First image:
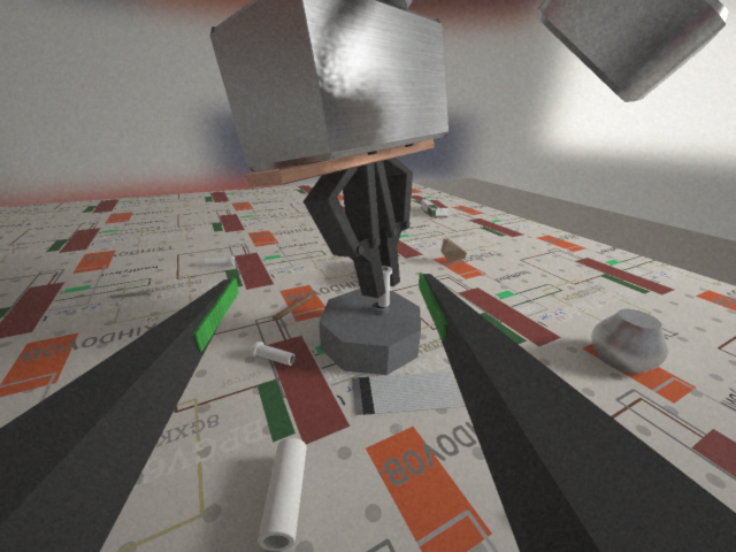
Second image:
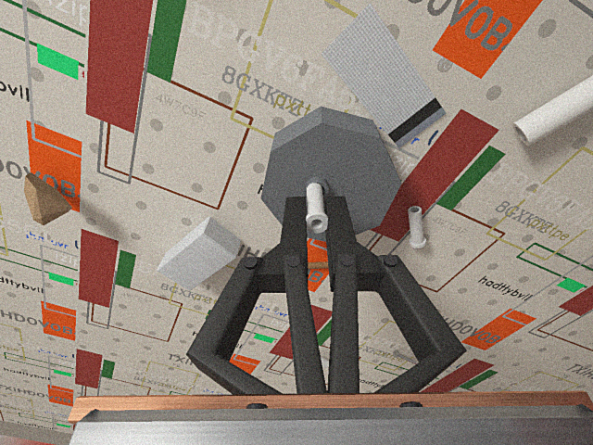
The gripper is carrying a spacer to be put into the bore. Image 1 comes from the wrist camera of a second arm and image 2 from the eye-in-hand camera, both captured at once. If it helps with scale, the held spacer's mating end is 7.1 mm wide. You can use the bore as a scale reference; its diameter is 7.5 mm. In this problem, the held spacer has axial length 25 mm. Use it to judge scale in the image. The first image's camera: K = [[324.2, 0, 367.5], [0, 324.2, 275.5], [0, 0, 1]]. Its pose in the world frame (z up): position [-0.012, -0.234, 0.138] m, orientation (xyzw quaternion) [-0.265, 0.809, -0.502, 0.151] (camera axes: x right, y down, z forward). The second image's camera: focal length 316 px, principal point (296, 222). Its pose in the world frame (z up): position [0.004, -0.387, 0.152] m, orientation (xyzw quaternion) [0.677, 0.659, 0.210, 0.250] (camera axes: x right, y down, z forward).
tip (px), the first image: (383, 304)
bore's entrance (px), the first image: (380, 305)
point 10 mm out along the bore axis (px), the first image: (380, 292)
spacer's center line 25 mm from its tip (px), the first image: (384, 269)
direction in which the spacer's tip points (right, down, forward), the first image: [0.01, 0.88, 0.47]
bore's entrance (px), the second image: (317, 191)
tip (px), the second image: (314, 189)
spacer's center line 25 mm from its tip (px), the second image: (316, 223)
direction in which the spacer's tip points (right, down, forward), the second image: [0.00, -0.62, 0.78]
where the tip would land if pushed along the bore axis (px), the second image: (314, 188)
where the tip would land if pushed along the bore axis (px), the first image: (383, 305)
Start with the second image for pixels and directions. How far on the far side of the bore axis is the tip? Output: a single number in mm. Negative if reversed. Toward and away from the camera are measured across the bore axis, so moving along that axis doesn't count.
-1.9
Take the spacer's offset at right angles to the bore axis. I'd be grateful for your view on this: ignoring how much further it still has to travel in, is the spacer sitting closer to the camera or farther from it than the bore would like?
closer
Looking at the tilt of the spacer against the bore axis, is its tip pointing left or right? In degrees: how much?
left, 2°
